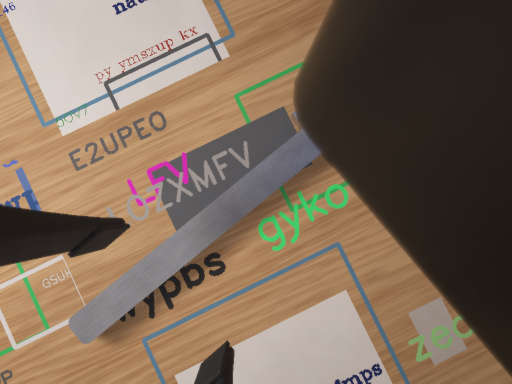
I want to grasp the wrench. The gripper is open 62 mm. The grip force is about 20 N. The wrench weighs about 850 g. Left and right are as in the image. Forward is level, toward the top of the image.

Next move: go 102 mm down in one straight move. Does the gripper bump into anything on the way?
No.
